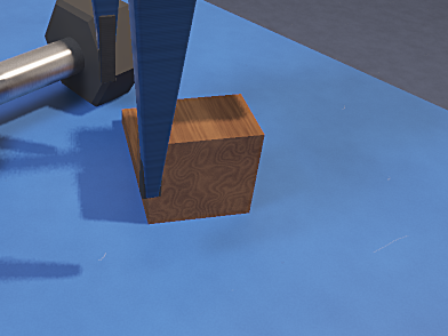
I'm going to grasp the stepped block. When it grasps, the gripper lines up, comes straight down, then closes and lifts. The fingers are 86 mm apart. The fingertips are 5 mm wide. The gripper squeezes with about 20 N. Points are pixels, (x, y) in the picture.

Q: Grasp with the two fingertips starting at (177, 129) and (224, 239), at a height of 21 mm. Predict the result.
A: It's held firmly, and lifts cleanly.
